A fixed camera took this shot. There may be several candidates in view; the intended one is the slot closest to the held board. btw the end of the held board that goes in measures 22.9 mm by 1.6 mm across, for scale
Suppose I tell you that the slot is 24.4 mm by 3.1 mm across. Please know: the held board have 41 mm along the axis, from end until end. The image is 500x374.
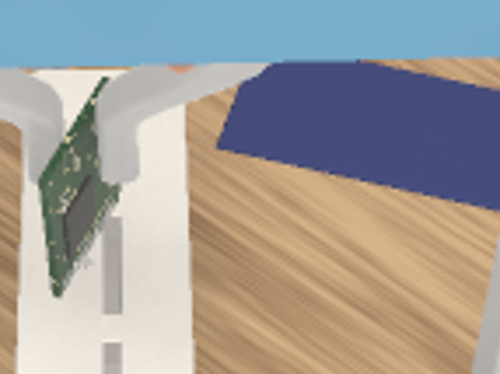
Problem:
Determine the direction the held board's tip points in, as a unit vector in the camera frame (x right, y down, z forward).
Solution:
[0.03, 0.52, 0.85]
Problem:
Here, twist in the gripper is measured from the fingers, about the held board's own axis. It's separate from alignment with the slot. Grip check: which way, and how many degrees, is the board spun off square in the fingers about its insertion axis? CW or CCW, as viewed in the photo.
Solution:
CW 28°
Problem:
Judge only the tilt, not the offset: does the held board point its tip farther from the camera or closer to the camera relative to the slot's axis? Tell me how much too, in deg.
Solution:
15 degrees farther
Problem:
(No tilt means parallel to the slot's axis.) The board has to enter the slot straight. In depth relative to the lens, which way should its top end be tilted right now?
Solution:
Away from the lens
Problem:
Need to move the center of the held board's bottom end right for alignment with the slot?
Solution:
yes
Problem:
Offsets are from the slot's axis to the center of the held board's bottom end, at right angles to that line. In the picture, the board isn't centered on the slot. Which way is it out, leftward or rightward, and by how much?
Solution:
Leftward, 5 mm
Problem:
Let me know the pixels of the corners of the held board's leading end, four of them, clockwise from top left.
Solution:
(111, 197), (119, 200), (60, 299), (52, 295)
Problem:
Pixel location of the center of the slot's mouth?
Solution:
(112, 263)
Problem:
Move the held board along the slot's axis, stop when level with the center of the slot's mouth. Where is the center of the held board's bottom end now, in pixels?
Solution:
(85, 262)
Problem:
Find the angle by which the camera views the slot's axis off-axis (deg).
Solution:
43
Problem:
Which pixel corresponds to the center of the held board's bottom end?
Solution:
(86, 247)
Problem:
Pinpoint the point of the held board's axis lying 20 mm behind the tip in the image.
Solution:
(80, 191)
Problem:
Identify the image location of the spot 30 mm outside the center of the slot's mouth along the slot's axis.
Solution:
(116, 144)
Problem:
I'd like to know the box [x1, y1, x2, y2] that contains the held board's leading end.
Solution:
[52, 197, 119, 299]
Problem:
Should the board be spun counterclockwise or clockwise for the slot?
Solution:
Counterclockwise
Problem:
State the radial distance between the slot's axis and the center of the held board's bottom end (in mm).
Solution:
5
